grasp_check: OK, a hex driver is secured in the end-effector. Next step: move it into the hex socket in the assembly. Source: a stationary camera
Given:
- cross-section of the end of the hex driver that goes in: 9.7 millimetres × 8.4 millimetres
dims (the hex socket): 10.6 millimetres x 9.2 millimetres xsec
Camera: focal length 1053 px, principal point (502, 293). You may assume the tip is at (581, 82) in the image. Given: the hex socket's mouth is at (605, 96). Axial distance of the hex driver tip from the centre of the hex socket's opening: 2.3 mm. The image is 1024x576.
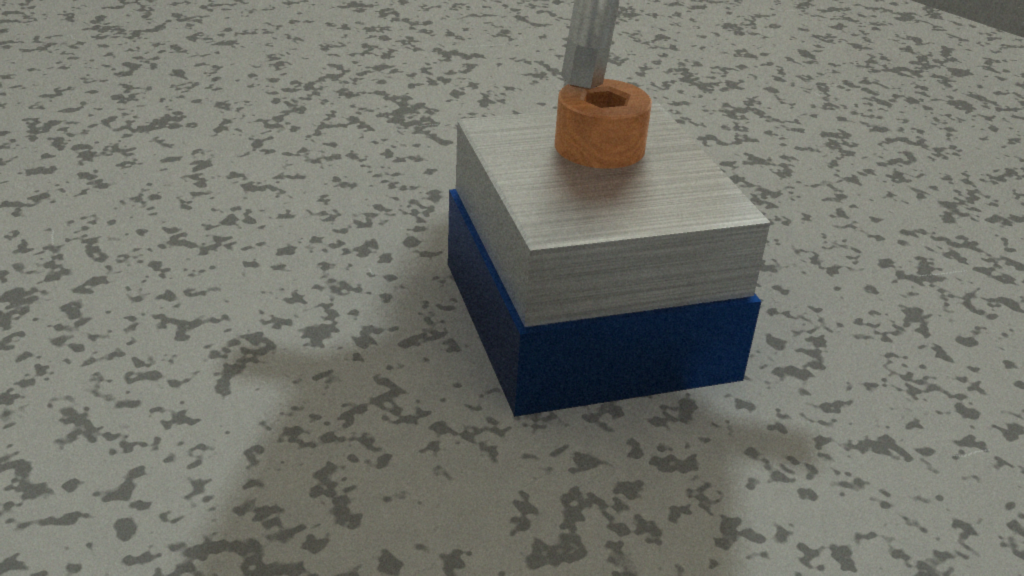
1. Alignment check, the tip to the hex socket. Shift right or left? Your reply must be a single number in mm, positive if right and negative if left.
+5.7
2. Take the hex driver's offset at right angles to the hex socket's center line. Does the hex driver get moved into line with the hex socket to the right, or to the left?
right
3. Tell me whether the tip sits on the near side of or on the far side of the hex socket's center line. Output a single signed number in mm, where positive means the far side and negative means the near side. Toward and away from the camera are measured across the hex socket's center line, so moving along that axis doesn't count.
+1.6
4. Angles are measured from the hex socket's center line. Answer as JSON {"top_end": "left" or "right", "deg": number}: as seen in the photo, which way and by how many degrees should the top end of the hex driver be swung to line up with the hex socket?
{"top_end": "left", "deg": 5}
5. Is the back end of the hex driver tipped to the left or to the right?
right
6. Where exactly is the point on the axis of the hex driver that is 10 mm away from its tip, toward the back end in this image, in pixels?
(589, 40)
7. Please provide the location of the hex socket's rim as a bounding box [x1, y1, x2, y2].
[583, 87, 626, 105]
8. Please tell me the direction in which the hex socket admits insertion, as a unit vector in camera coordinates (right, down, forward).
[-0.05, 0.82, 0.57]
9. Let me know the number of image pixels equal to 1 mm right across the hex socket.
4.4
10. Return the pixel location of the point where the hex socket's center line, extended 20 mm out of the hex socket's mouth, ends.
(614, 11)
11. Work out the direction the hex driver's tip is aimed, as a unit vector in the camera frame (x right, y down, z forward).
[-0.14, 0.83, 0.55]
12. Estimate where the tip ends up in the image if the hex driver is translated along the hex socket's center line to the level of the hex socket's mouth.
(580, 91)
